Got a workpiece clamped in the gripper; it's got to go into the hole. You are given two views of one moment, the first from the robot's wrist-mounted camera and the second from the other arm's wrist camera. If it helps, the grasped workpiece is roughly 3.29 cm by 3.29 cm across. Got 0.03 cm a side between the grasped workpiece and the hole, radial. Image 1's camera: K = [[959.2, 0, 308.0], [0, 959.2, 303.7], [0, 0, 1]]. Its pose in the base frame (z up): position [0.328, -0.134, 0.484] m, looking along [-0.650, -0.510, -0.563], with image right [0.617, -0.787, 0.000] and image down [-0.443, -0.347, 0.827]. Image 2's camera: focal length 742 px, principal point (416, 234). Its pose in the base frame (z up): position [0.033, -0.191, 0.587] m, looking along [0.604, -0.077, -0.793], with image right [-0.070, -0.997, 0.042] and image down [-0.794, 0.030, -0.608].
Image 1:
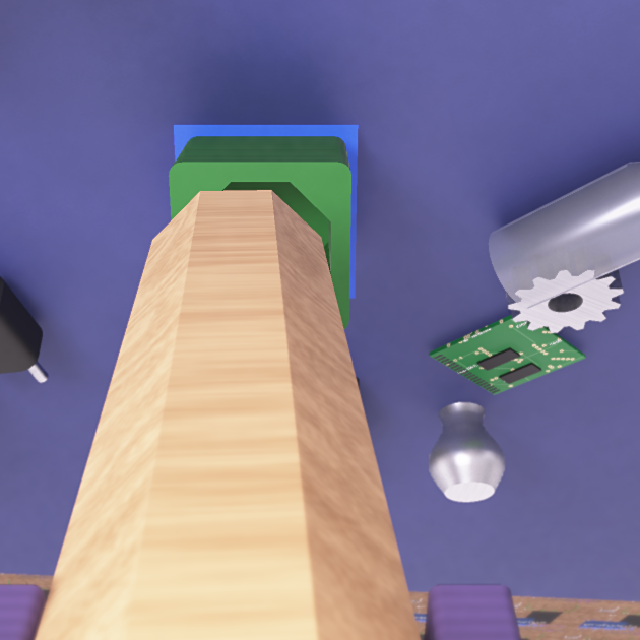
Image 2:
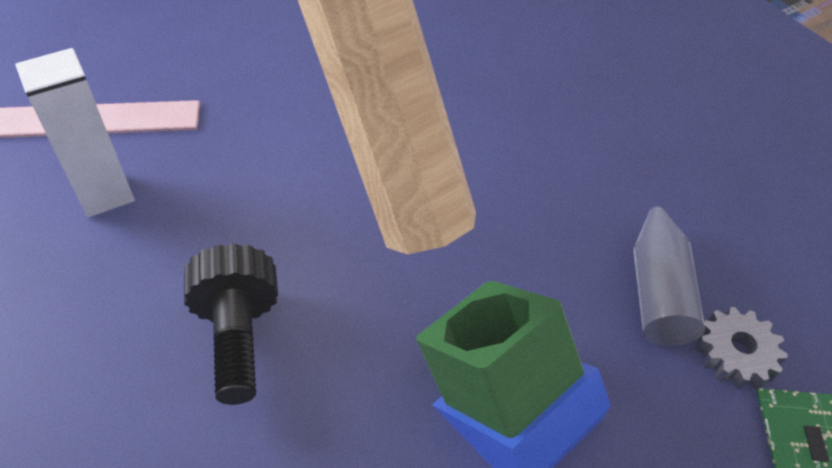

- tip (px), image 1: (238, 271)
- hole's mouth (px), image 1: (261, 250)
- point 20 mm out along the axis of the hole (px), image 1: (257, 276)
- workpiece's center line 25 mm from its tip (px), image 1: (237, 319)
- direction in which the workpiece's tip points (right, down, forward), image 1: [-0.06, -0.37, 0.93]
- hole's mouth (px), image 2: (486, 320)
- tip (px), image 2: (431, 229)
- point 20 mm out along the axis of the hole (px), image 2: (469, 277)
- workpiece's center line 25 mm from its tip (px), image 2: (411, 168)
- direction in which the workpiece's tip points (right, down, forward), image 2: [0.30, 0.87, 0.39]
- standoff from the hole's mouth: 0.0412 m
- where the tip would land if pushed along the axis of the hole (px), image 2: (468, 319)
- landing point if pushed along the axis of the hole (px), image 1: (250, 216)

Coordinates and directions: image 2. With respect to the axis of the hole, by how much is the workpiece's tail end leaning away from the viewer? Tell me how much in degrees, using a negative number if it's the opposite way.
1

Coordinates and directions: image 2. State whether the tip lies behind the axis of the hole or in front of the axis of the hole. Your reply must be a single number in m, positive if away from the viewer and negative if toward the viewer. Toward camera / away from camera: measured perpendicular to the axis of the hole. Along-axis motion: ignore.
0.0059

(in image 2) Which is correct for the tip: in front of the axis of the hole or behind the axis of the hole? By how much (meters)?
0.0059 m behind

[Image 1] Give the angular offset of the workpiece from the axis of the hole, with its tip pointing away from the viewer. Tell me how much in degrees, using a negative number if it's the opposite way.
0

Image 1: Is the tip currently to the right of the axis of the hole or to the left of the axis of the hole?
left

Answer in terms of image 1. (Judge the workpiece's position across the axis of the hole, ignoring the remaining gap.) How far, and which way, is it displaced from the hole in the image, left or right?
4.1 mm left
